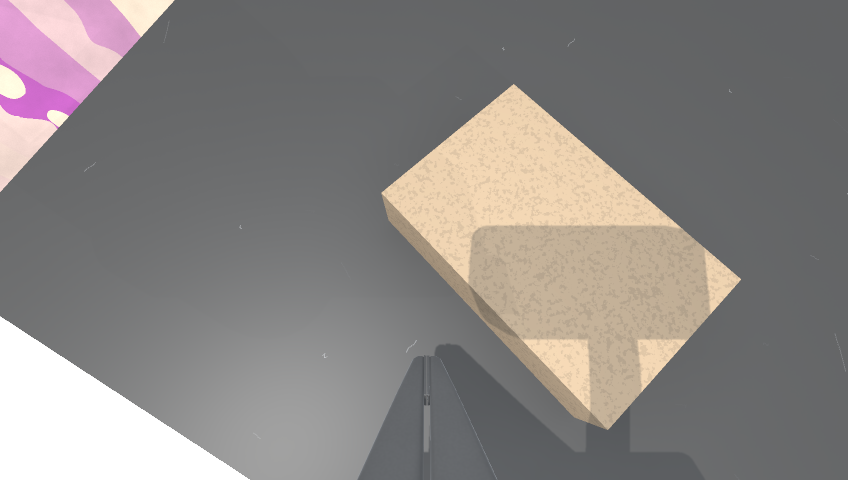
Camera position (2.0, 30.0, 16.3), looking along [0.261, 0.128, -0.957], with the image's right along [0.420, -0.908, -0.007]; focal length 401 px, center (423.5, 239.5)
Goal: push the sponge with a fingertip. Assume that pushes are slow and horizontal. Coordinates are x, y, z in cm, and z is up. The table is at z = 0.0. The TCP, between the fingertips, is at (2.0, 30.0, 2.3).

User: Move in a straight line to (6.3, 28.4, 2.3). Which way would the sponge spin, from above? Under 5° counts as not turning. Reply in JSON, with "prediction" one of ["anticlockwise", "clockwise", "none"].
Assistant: {"prediction": "none"}
